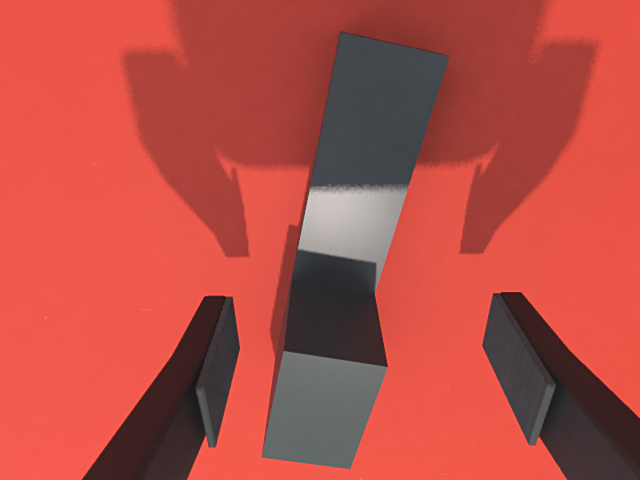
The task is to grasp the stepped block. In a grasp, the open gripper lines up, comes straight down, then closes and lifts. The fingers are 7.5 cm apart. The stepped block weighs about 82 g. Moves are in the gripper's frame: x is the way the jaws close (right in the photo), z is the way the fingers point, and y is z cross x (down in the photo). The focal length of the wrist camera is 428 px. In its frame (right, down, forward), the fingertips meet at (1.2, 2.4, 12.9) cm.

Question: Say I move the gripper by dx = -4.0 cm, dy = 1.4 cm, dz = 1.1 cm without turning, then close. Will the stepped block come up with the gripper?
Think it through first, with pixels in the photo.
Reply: Open fingertips: (128, 335) and (349, 333)
Their height above the table: 2.4 cm
Way in: a finger hits the stepped block at (358, 361).
Answer: No

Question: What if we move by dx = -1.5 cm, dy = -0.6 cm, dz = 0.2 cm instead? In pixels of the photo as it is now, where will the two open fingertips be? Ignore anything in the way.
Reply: (185, 304) and (437, 301)

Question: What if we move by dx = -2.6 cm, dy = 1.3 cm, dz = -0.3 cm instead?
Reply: (156, 363) and (399, 360)

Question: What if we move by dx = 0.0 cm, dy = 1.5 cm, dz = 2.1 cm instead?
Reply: (251, 318) and (460, 315)

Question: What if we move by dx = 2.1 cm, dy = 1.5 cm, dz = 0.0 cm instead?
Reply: (308, 358) and (546, 356)
